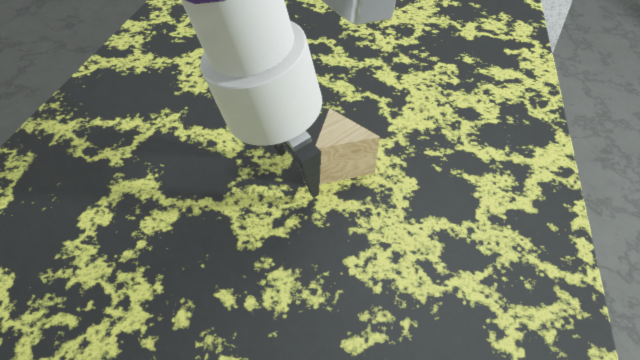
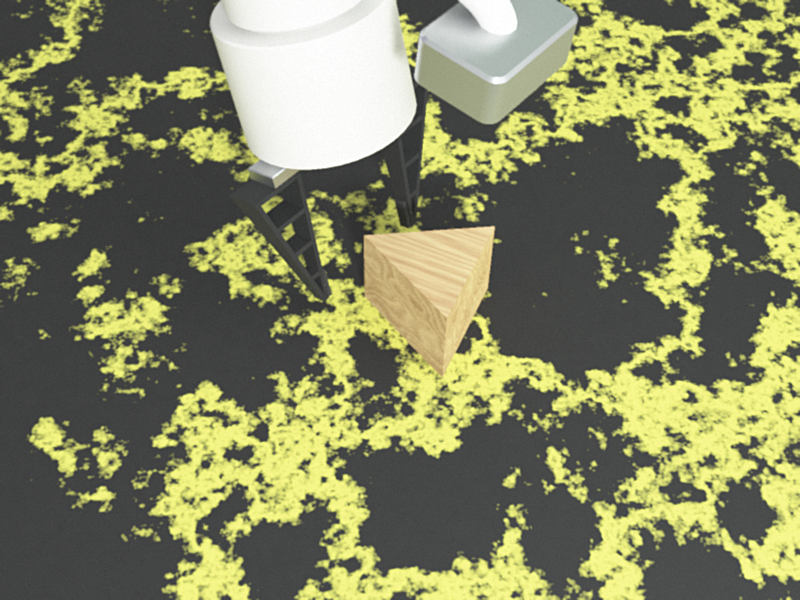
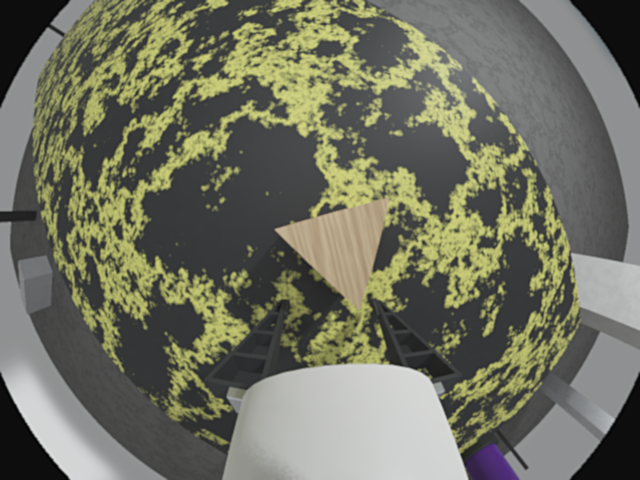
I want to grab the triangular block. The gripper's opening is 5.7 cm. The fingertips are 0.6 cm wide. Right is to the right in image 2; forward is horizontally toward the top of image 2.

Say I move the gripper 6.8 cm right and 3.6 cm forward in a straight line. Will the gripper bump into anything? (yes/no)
yes
